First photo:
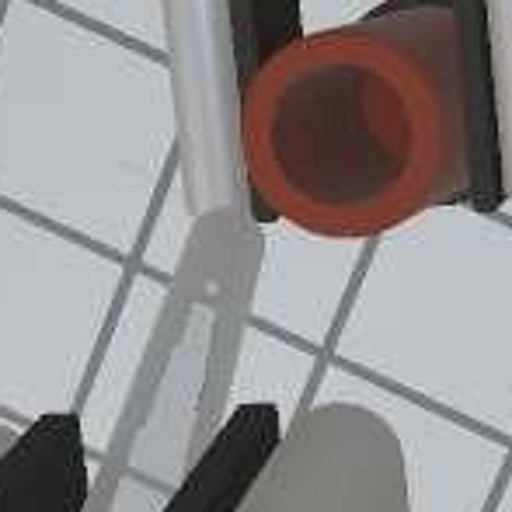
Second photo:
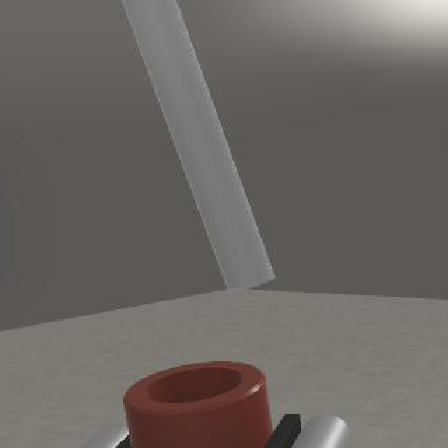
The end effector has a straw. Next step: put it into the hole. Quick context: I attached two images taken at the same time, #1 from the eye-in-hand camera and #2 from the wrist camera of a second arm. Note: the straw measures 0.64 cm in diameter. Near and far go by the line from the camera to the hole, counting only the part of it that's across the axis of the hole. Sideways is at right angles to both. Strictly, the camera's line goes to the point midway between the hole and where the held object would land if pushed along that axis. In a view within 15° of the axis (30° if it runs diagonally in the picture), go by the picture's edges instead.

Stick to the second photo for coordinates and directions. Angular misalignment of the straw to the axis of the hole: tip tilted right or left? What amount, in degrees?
Right, 11°
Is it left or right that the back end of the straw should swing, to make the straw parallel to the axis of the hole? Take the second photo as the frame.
Right
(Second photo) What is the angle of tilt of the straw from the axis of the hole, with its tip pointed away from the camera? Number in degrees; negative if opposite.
-10
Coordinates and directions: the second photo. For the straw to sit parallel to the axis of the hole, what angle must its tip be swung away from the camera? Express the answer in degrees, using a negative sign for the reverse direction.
10
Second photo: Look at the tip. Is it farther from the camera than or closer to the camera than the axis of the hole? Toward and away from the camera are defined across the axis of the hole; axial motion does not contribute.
Farther
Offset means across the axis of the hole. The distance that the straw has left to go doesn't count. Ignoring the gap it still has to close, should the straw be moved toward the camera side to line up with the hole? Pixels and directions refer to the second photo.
Yes
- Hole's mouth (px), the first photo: (341, 135)
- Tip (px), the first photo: (226, 244)
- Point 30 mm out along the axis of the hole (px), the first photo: (229, 179)
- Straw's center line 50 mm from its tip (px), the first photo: (170, 421)
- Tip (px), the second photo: (252, 285)
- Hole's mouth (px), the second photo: (194, 384)
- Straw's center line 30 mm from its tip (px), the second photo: (172, 65)
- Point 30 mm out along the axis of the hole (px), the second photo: (157, 155)
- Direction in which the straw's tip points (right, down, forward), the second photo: [0.30, 0.94, 0.19]
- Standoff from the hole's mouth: 10.9 mm
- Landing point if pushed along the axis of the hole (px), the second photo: (262, 361)
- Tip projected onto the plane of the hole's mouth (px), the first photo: (266, 225)
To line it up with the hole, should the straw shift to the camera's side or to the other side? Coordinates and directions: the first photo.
the camera's side
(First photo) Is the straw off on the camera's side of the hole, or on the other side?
the other side
